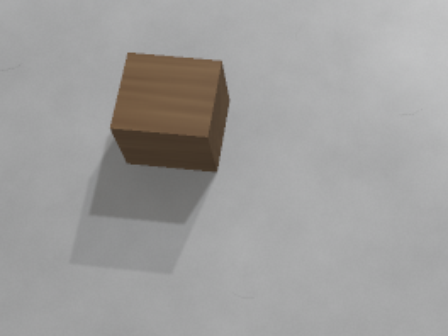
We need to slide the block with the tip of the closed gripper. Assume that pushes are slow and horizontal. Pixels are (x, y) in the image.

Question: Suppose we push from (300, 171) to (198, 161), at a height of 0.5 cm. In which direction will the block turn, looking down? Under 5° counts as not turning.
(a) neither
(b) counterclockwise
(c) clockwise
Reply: c
